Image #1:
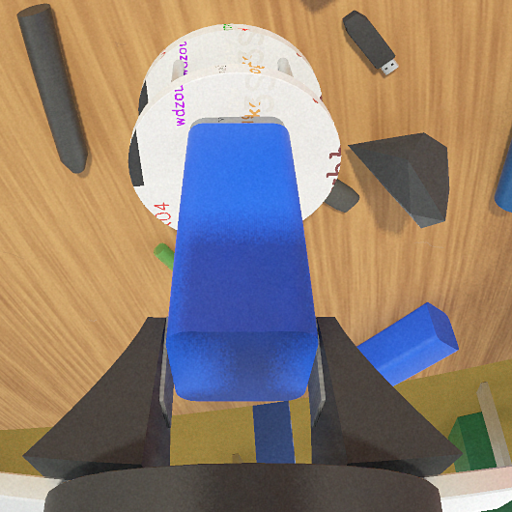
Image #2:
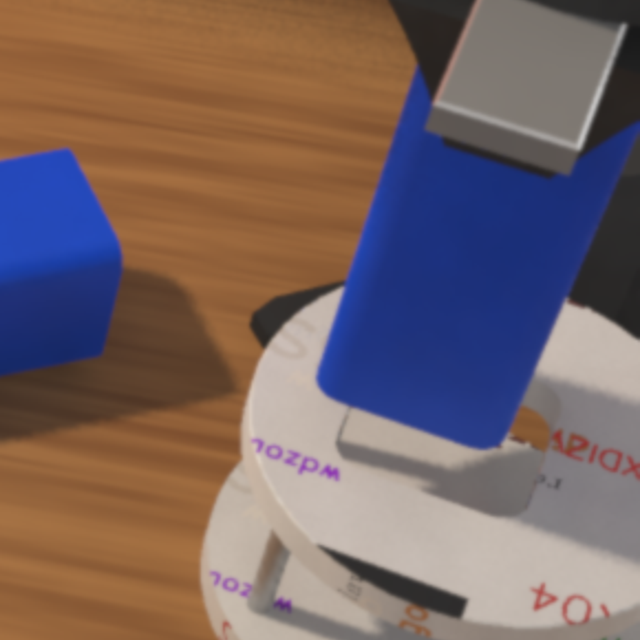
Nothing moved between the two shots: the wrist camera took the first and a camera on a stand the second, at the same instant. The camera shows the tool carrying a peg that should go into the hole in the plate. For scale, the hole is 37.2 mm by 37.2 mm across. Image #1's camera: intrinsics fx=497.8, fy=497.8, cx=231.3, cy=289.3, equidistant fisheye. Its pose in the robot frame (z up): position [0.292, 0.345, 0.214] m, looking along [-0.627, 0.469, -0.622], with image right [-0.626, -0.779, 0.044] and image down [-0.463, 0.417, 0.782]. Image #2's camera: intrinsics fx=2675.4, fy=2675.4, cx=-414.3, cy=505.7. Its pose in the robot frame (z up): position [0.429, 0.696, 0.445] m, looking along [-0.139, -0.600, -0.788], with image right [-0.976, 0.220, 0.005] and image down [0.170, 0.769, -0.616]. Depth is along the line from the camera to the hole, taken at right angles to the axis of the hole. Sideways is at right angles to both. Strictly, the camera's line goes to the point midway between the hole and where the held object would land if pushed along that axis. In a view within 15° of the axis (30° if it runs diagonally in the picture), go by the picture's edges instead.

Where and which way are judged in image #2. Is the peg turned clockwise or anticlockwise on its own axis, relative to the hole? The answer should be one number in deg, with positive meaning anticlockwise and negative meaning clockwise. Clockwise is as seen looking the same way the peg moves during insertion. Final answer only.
0
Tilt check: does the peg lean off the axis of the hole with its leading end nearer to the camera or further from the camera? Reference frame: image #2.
further
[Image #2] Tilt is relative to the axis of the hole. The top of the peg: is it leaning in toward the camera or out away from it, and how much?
In toward the camera, 3 degrees
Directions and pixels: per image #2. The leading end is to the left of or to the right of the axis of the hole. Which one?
left
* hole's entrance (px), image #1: (237, 155)
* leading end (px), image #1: (238, 164)
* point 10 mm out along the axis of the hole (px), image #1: (238, 170)
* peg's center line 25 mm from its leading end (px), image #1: (239, 209)
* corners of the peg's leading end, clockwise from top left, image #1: (186, 123), (290, 123), (283, 200), (192, 200)
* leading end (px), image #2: (429, 356)
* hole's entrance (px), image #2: (449, 424)
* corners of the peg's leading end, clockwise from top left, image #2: (363, 259), (548, 321), (499, 458), (307, 392)
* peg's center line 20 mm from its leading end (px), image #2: (455, 286)
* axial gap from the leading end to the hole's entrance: 16.3 mm
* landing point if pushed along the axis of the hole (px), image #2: (408, 411)
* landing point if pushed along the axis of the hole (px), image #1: (236, 139)
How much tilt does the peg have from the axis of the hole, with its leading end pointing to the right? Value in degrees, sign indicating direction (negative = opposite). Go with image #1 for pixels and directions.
3
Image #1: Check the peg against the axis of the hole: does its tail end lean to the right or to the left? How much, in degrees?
3° left
